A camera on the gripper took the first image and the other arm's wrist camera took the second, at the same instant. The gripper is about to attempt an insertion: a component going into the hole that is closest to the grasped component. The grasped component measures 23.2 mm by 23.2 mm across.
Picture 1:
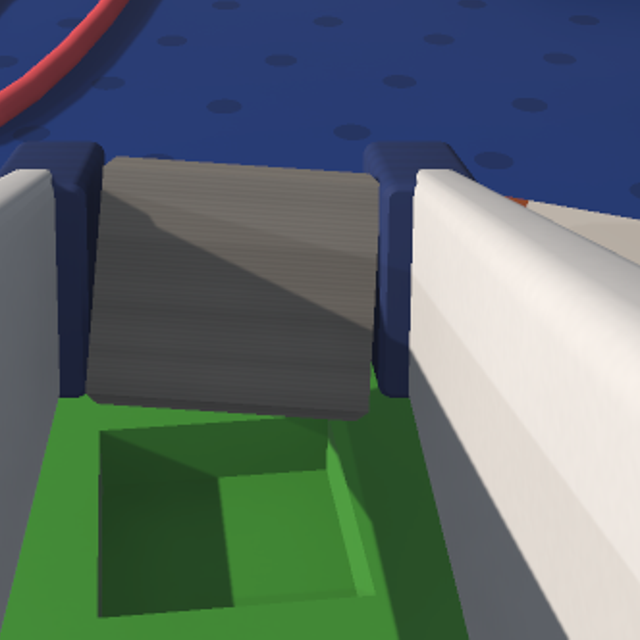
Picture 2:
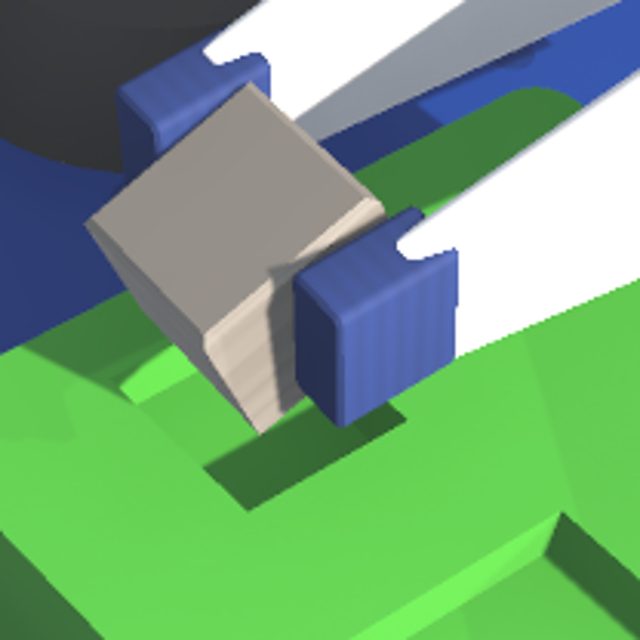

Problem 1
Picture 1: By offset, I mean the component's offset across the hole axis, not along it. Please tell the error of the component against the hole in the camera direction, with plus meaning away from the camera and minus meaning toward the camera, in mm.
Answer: -1 mm
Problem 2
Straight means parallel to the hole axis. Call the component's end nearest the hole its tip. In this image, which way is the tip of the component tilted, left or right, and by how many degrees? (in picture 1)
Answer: Left, 4.6 degrees
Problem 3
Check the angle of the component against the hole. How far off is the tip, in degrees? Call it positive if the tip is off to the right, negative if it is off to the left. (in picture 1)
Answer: -4.6°
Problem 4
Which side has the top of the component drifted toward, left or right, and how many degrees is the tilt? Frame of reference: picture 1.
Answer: Right, 4.6°
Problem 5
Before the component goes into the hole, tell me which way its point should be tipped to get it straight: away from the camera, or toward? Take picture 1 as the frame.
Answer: Away
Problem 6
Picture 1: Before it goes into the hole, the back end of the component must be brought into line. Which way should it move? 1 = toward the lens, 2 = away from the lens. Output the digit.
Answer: 1
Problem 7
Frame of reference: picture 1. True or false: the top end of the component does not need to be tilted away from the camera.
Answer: True
